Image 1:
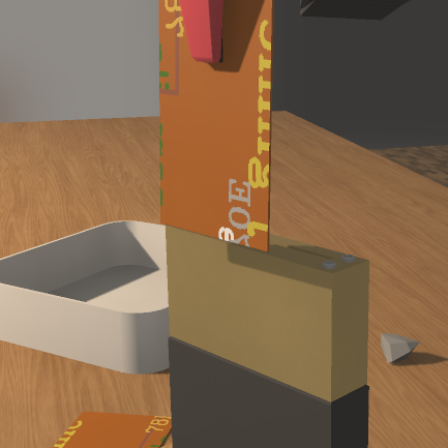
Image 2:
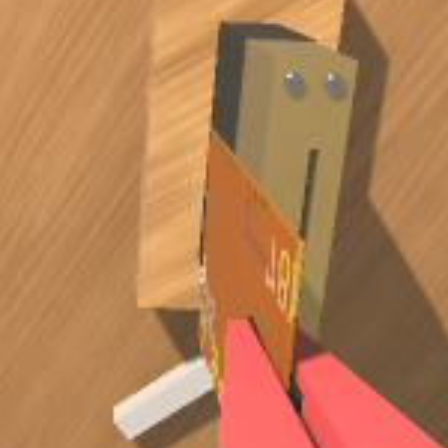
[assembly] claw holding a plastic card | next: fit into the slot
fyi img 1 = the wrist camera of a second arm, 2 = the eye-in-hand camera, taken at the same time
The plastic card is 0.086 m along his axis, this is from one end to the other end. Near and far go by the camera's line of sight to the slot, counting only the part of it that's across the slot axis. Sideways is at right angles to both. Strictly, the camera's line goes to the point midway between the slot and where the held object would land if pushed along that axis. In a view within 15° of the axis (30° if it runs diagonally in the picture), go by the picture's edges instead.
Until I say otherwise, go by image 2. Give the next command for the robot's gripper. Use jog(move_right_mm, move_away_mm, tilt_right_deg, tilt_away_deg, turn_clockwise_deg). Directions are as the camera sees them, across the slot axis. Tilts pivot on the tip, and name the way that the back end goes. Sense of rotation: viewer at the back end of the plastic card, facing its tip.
jog(19.2, 17.9, -2, -1, 2)
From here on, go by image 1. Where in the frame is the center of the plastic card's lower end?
[211, 236]
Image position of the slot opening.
[275, 243]
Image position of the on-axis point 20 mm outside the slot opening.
[275, 190]
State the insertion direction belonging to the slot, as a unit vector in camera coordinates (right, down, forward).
[-0.01, 0.97, 0.24]
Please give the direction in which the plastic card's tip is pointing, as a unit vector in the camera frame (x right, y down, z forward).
[-0.03, 0.98, 0.21]
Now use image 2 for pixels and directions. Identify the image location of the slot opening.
[300, 255]
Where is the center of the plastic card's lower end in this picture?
[205, 238]
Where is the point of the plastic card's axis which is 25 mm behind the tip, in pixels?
[221, 273]
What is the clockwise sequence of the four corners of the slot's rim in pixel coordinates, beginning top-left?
[310, 150], [318, 150], [291, 352], [283, 351]
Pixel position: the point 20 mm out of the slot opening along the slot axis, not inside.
[317, 283]
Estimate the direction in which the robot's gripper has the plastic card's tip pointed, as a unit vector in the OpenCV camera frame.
[-0.02, -0.37, 0.93]
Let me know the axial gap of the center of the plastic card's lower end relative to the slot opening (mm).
6.8
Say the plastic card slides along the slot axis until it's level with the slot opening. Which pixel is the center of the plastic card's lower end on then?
[203, 230]
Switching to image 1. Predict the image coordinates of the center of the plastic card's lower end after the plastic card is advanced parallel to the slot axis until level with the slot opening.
[212, 255]
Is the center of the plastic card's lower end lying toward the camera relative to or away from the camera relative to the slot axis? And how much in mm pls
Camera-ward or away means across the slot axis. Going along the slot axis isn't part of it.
13.2 mm toward
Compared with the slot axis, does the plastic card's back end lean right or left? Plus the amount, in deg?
2° right
